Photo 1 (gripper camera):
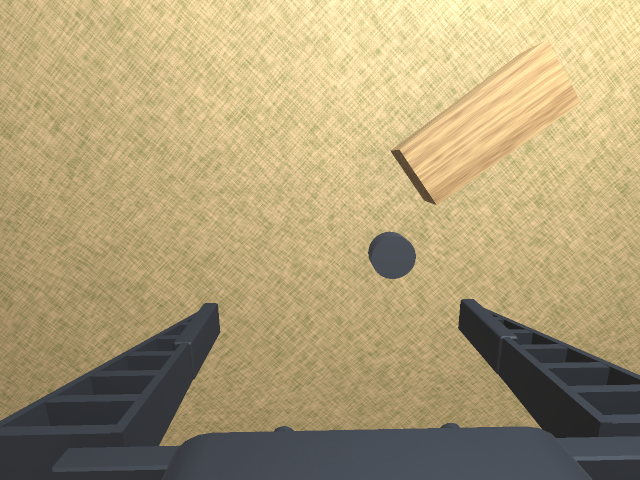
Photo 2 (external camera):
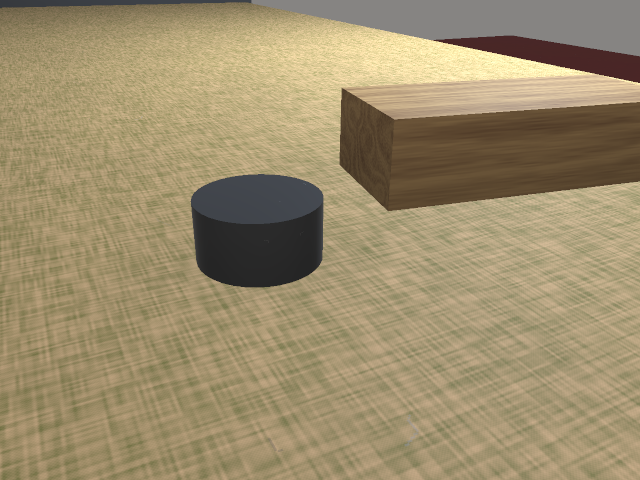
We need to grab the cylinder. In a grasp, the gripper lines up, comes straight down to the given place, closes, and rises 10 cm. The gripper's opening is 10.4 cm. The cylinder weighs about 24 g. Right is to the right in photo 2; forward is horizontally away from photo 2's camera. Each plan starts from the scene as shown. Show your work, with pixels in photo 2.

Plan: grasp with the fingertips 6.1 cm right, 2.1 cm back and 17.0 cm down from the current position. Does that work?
Open fingertips: (162, 175) and (447, 215)
Their height above the table: 1.4 cm
Way in: clear.
The fingers overlap it by 0.7 cm from their tips.
They meet a corner or a slope.
That's too steep for friction to hold.
Answer: No.

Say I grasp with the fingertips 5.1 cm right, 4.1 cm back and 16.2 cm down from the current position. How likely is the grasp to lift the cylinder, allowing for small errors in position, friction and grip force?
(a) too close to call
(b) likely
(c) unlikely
Open fingertips: (112, 170) and (426, 215)
Their height above the table: 2.3 cm
Way in: clear.
Between the pads: nothing. They close 0.2 cm short of it.
Answer: c

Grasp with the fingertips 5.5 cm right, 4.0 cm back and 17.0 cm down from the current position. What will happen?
Open fingertips: (129, 194) and (436, 241)
Their height above the table: 1.4 cm
Way in: clear.
The fingers overlap it by 0.7 cm from their tips.
Width at the pads: 4.0 cm
Once gripped, the pads press on it head-on.
Weight: about 24 g
Center of mass: (259, 226), 0.2 cm horizontally from the middle of where it's gripped
The pads can hold that.
Answer: It's held firmly, and lifts cleanly.

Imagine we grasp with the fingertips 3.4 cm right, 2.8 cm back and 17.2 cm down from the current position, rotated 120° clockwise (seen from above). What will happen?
Open fingertips: (53, 253) and (328, 173)
Their height above the table: 1.2 cm
Way in: clear.
The fingers overlap it by 0.9 cm from their tips.
They only catch its edge, so the first finger pushes it aside.
Answer: A finger catches its edge, and pushes it aside.

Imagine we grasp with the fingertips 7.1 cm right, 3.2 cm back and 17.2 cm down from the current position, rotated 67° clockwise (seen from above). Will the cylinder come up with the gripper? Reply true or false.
Open fingertips: (312, 161) and (337, 296)
Their height above the table: 1.2 cm
Way in: clear.
The fingers overlap it by 0.9 cm from their tips.
They meet a corner or a slope.
That's too steep for friction to hold.
Answer: false
